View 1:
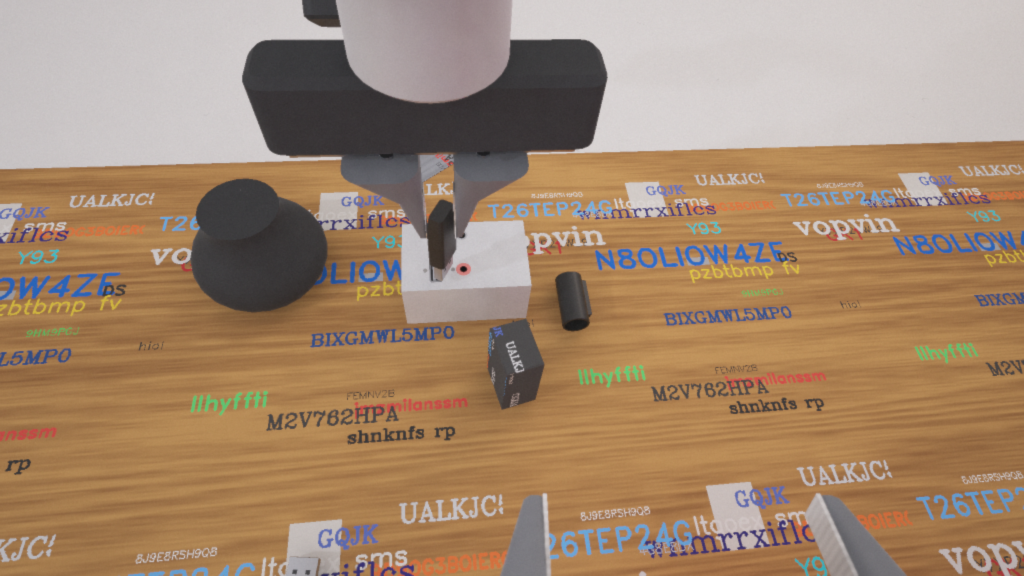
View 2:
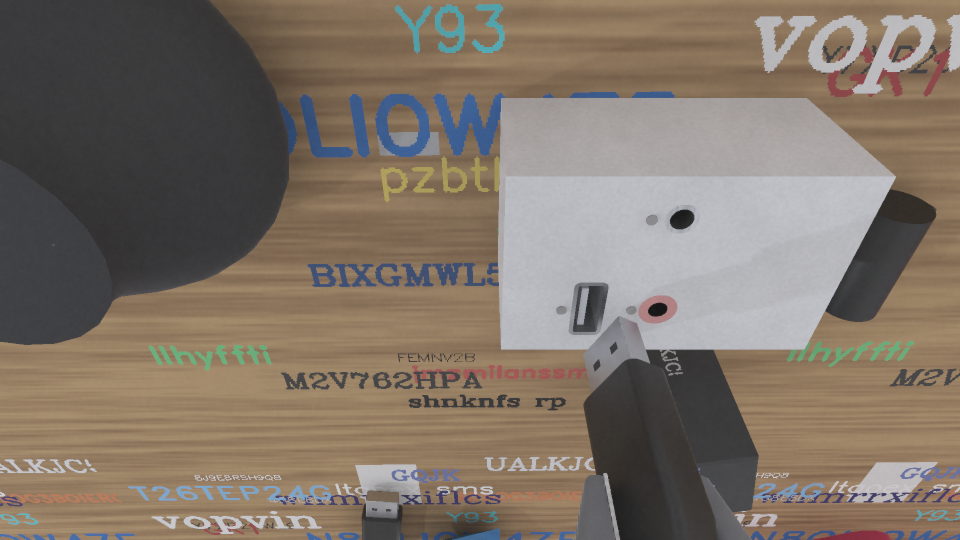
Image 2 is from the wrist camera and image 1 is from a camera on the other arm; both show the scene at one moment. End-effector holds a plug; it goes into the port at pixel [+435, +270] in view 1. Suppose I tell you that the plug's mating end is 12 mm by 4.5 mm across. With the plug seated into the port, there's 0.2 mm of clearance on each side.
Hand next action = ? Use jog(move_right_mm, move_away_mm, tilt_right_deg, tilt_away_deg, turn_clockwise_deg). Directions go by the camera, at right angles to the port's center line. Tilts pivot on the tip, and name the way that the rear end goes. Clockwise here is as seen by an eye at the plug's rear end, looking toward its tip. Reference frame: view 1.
jog(-3.8, 3.6, -1, -1, -28)
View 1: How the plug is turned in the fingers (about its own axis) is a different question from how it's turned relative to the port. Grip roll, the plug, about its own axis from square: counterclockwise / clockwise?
clockwise
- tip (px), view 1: (443,270)
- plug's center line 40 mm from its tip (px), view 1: (441,218)
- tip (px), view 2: (609,338)
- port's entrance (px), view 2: (587,309)
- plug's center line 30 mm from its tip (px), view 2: (646,479)
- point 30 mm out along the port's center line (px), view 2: (615,441)
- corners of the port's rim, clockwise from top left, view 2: (578,285), (604,285), (596,331), (572,331)
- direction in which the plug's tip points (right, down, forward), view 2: [-0.01, -0.63, 0.78]
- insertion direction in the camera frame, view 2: [0.00, -0.64, 0.77]
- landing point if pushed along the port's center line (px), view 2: (605,322)
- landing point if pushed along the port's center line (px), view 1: (444,275)
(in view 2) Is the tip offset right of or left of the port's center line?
right
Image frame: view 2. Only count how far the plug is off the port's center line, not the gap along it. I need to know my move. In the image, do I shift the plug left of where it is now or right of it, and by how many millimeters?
Left of it, 3 mm
